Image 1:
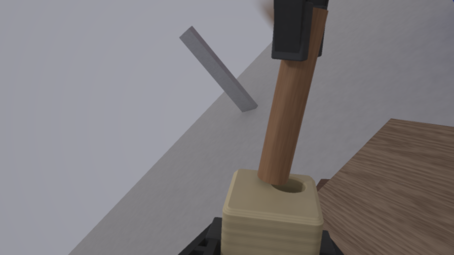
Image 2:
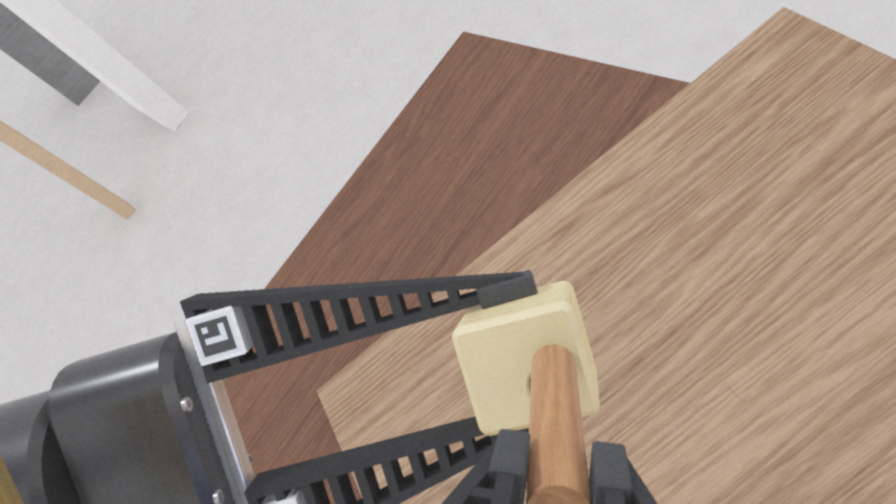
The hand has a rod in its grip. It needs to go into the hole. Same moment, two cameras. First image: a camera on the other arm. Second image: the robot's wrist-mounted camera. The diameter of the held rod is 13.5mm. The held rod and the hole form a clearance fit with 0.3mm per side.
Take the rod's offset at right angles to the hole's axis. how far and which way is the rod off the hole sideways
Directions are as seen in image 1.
7.2 mm left
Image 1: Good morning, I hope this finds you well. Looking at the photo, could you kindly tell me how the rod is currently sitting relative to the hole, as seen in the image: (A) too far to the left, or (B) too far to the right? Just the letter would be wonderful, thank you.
A
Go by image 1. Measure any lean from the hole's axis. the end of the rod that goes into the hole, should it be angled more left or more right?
right
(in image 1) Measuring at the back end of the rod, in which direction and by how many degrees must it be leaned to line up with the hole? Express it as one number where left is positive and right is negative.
+6.9°
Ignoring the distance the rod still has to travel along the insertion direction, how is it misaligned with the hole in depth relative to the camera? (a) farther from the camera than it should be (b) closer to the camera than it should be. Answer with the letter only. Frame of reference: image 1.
a
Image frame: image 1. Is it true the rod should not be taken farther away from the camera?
Yes
